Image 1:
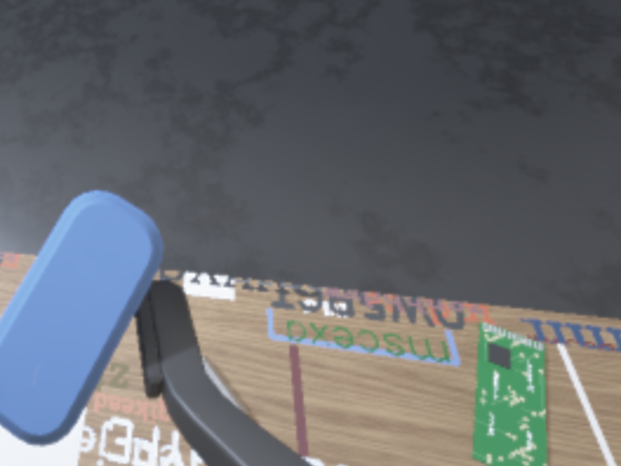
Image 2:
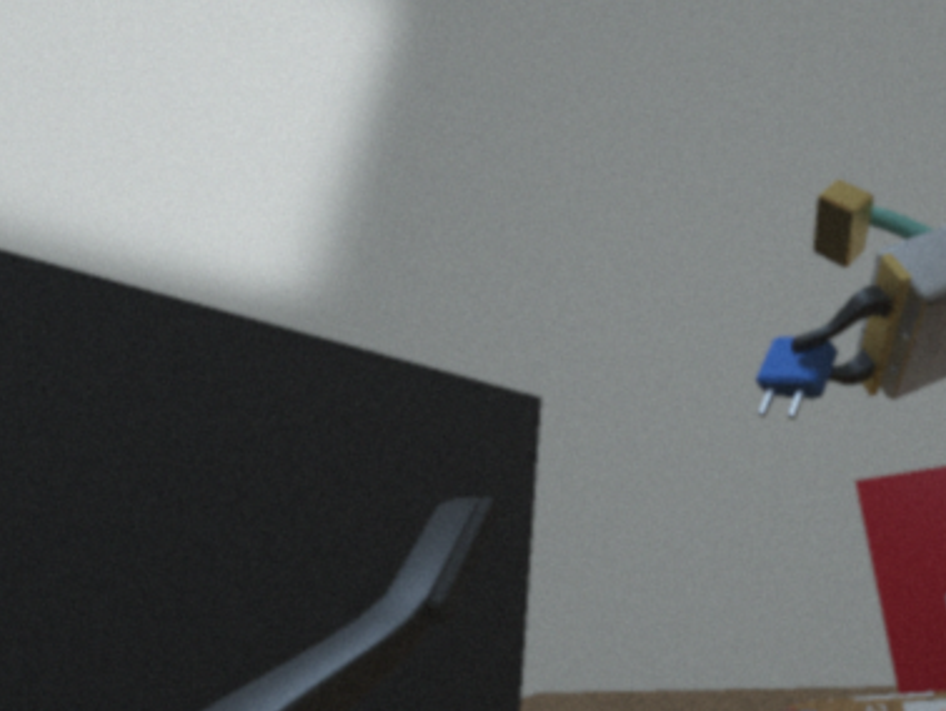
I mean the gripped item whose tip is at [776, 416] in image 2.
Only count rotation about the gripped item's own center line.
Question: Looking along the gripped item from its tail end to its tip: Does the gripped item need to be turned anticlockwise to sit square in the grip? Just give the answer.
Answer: yes
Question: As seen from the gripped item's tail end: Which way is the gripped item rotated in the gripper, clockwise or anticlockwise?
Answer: clockwise
